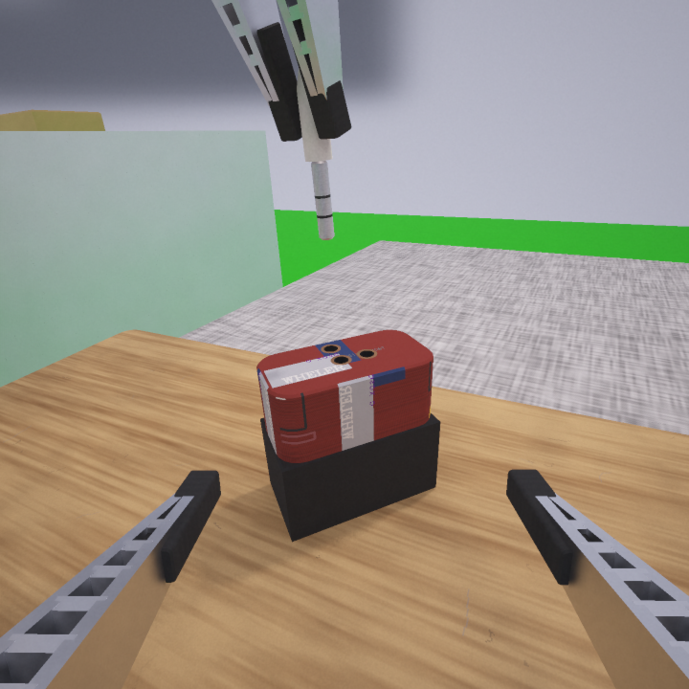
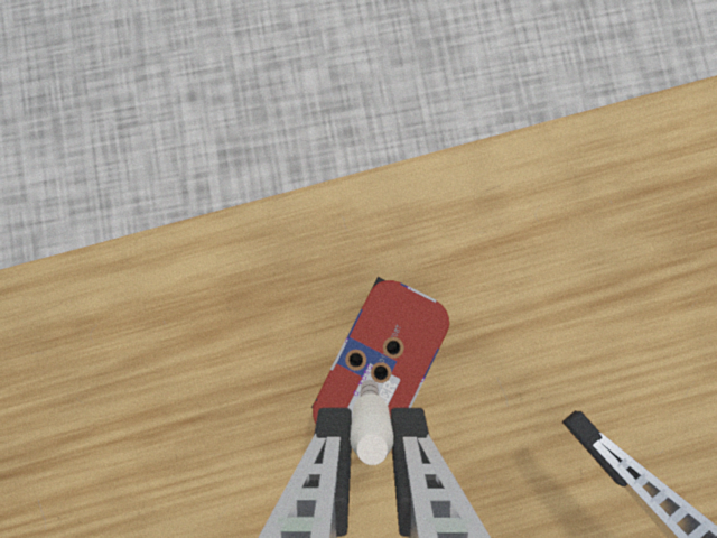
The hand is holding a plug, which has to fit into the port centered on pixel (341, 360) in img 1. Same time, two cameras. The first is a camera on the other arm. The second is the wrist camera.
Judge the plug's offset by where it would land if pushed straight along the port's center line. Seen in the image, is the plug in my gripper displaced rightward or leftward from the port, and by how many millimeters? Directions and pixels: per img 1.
Leftward, 3.1 mm
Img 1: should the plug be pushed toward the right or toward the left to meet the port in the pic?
toward the right
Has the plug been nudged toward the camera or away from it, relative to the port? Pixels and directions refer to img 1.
Away from it
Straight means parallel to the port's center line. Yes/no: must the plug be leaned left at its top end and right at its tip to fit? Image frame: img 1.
no
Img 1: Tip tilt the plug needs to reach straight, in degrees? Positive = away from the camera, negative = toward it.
-3°
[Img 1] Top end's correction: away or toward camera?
away
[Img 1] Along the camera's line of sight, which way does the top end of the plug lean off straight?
Toward the camera
